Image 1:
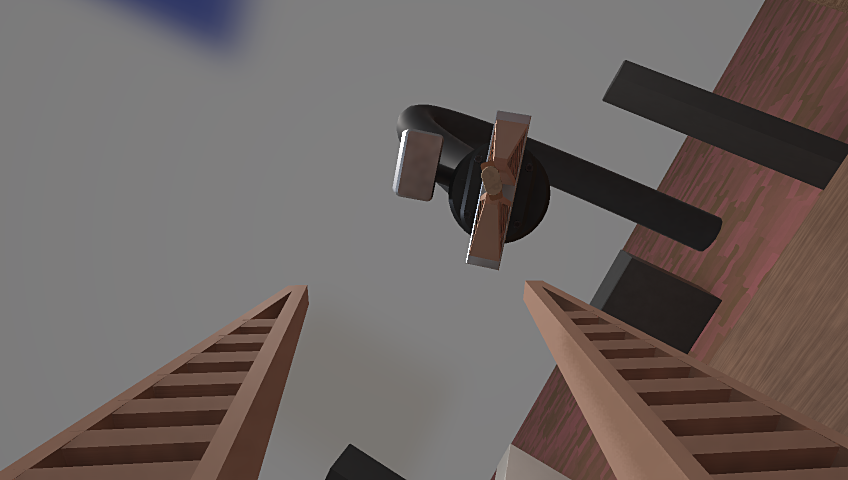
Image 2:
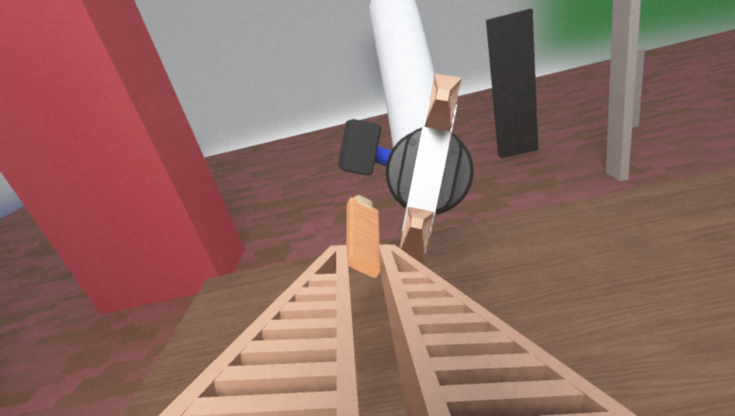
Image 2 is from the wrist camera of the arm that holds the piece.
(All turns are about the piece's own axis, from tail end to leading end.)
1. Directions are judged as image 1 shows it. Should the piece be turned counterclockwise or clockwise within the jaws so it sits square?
clockwise
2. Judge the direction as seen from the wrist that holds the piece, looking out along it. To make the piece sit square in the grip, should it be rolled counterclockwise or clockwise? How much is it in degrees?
counterclockwise, 27.1 deg
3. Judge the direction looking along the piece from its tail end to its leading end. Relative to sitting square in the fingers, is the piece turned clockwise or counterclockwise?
clockwise
